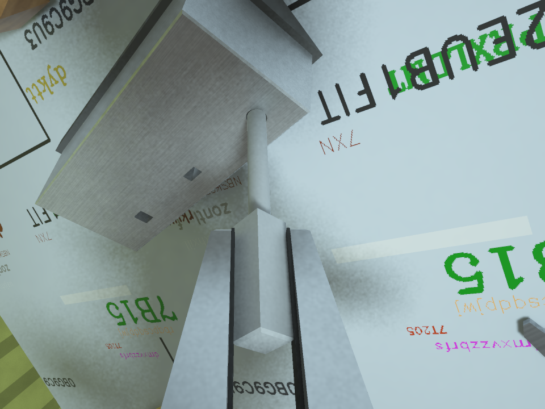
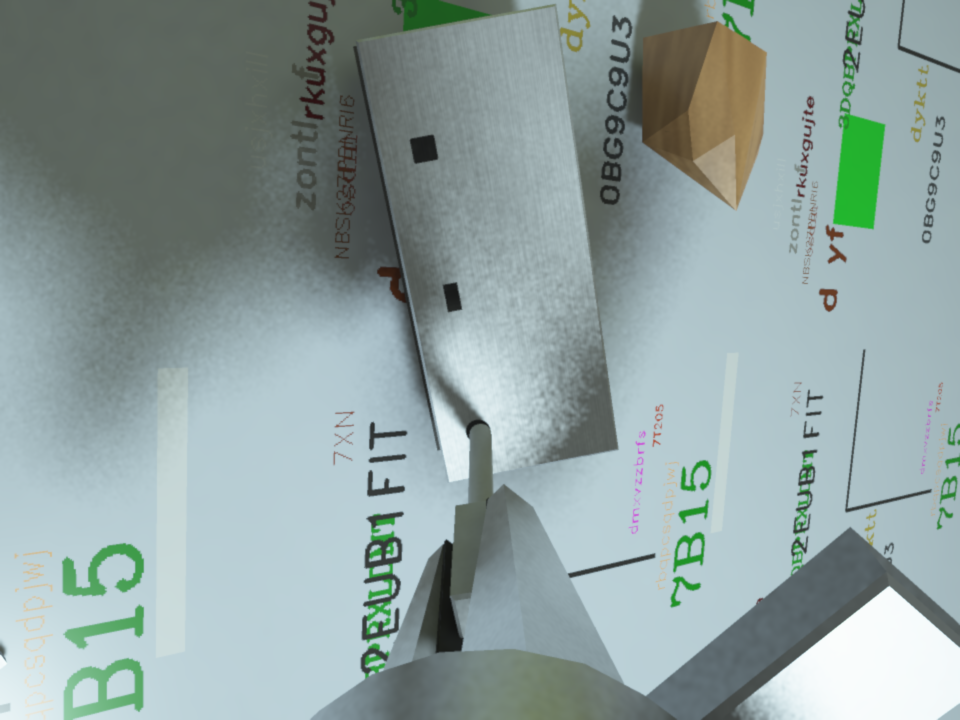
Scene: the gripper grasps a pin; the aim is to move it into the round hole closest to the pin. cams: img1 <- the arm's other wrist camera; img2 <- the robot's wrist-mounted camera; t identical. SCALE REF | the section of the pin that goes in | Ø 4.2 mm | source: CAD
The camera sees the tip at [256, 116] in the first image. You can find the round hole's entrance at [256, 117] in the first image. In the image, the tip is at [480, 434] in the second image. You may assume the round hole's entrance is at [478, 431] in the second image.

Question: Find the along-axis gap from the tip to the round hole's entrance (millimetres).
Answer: 0.4
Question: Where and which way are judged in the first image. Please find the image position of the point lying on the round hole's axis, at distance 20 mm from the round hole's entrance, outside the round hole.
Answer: [247, 182]
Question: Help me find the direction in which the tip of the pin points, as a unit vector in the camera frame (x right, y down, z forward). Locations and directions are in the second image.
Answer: [0.00, -0.35, 0.94]
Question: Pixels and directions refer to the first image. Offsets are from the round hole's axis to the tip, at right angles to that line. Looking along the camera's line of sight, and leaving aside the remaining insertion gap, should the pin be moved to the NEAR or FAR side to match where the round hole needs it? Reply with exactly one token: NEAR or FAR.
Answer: FAR
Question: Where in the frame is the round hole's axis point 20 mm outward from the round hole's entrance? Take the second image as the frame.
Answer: [486, 473]
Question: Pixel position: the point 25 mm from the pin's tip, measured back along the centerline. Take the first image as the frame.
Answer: [259, 201]
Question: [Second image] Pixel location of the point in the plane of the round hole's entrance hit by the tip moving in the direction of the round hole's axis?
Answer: [480, 433]
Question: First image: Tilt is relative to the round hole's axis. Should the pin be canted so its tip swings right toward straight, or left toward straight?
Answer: Right
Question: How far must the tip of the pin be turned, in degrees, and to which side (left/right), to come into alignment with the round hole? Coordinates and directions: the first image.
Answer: 6 degrees, right
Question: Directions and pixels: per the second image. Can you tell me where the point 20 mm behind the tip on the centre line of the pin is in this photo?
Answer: [480, 486]
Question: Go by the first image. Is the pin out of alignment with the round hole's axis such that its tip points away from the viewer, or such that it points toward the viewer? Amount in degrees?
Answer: 1° away
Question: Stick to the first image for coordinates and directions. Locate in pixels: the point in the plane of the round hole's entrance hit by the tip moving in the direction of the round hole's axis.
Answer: [256, 115]
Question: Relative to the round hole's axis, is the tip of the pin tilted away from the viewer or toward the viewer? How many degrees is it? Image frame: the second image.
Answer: 4° toward
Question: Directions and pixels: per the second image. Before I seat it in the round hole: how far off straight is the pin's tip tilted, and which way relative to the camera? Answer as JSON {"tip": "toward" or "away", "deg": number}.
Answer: {"tip": "toward", "deg": 4}
